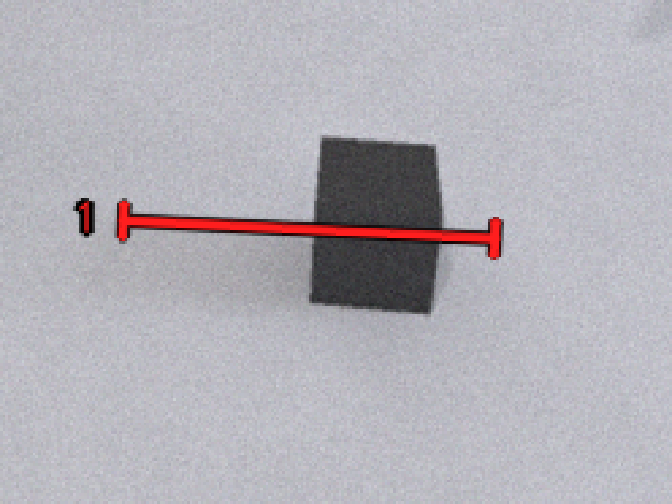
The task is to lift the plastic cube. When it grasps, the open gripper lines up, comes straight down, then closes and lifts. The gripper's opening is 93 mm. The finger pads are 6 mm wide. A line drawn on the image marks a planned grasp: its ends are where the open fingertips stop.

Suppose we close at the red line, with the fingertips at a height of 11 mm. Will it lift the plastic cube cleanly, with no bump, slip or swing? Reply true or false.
true
